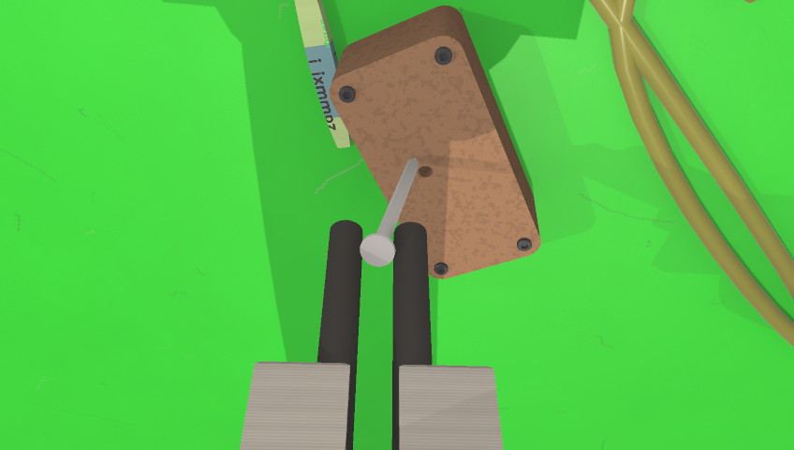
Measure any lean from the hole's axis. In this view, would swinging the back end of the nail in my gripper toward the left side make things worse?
Yes
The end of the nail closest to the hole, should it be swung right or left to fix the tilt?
It should be swung left.
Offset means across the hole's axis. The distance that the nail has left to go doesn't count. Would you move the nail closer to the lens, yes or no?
No
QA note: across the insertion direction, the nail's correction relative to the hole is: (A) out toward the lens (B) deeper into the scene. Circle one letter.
B
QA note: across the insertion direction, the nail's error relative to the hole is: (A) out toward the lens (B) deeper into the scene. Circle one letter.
A
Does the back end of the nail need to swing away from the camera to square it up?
Yes
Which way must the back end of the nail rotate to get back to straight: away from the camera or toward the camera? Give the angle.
Away from the camera, 11°
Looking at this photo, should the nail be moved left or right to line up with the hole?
It should be moved right.
